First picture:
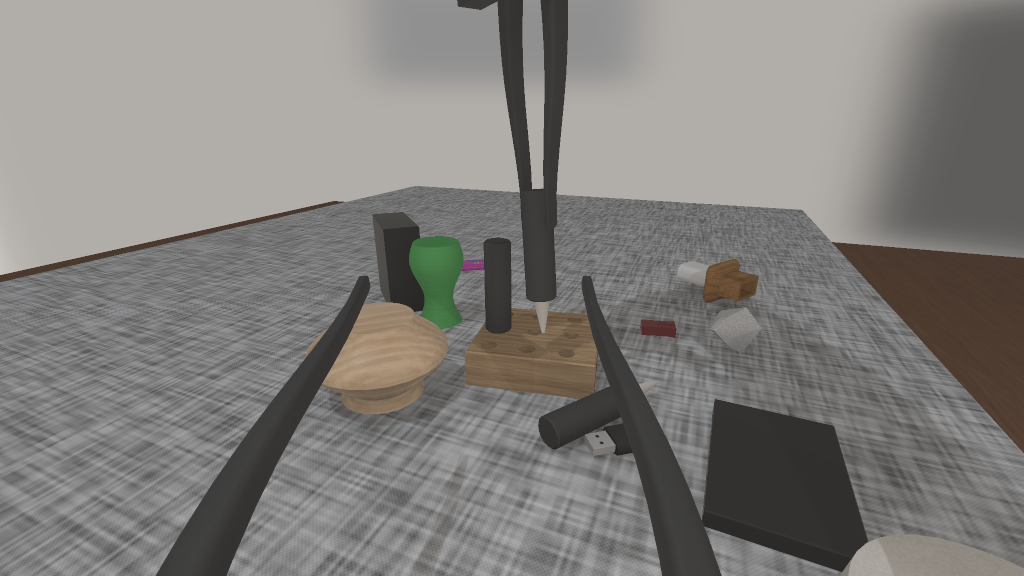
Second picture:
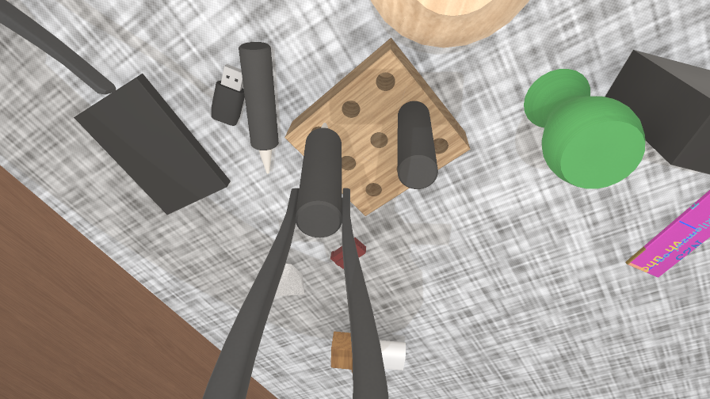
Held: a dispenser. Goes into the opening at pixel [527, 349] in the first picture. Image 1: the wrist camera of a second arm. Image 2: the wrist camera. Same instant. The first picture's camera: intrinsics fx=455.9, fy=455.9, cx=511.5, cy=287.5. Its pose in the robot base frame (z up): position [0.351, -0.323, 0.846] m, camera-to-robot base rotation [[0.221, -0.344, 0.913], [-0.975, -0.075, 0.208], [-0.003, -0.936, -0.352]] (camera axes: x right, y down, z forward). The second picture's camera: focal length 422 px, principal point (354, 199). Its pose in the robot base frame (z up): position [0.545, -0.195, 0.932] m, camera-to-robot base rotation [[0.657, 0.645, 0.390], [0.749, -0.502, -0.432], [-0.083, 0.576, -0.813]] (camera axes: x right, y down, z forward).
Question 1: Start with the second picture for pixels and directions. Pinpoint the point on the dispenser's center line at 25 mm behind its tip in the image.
(323, 146)
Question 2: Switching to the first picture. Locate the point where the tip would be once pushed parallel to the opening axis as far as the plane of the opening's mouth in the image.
(542, 356)
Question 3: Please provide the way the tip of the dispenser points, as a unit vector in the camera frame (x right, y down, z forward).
[0.07, 0.96, 0.26]
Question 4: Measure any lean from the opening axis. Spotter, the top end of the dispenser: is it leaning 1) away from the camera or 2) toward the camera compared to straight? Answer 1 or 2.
1
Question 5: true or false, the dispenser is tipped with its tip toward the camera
true
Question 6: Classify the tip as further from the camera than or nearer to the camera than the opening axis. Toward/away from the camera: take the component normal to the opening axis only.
nearer
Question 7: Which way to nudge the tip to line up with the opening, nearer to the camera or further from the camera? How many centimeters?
0.9 cm further
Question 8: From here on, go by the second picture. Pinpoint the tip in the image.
(324, 124)
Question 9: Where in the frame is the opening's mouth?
(350, 109)
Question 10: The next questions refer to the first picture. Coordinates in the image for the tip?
(543, 332)
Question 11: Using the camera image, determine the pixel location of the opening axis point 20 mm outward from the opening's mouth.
(527, 320)
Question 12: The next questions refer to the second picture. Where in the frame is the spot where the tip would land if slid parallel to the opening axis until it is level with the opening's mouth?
(328, 112)
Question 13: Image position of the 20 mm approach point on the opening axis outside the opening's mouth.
(347, 124)
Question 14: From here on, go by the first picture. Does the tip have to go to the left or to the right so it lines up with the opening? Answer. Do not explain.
left
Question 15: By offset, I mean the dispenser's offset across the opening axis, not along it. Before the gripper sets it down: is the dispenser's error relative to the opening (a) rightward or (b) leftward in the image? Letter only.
a
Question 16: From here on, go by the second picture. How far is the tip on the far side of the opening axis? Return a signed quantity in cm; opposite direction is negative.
0.6
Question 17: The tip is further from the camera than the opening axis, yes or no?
yes
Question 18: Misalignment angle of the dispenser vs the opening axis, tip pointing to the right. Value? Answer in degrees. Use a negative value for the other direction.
-6
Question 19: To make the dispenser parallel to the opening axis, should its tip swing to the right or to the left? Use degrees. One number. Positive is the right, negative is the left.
6
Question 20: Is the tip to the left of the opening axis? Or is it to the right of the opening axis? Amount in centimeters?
1.2 cm left
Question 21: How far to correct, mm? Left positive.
-12 mm
